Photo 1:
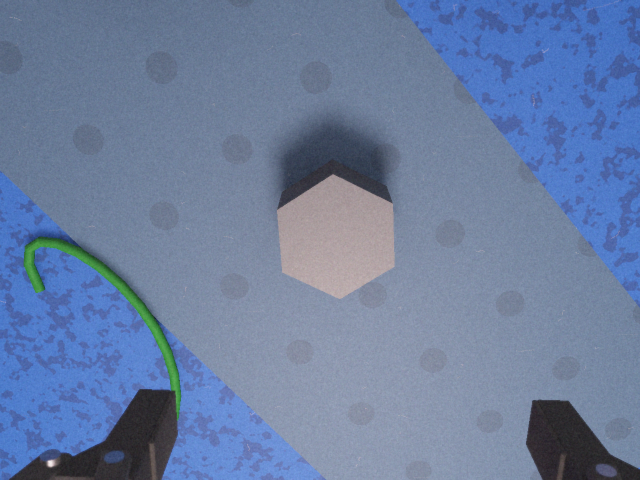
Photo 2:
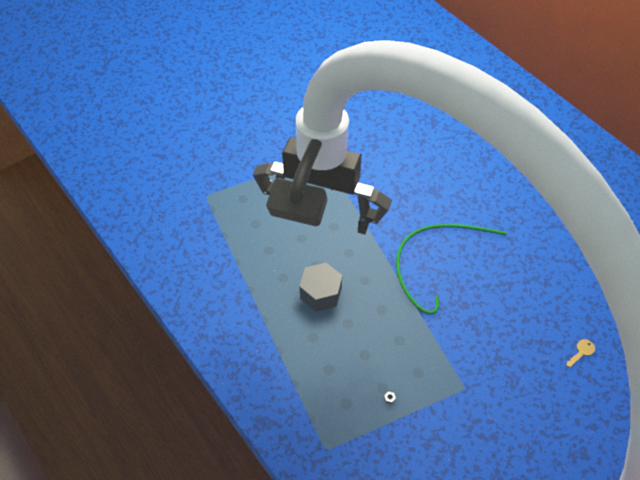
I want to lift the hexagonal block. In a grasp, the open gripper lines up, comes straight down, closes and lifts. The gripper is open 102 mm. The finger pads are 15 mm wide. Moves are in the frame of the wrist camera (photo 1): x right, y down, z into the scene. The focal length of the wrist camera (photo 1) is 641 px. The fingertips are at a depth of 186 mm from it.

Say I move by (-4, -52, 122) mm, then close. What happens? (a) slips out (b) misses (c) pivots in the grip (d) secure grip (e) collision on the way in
b
